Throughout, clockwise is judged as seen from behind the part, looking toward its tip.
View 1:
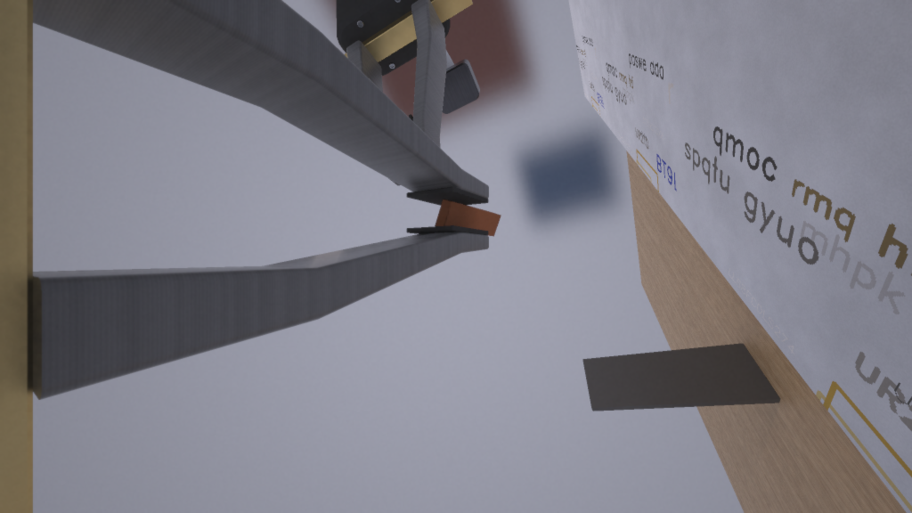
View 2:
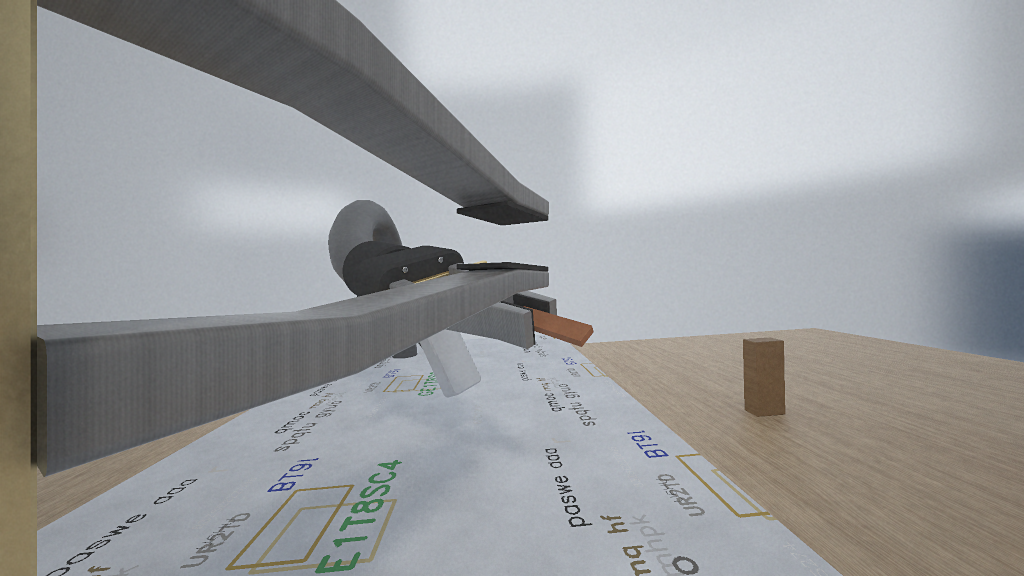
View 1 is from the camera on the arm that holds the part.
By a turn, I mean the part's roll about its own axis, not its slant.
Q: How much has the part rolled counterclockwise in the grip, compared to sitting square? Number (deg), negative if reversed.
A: -21
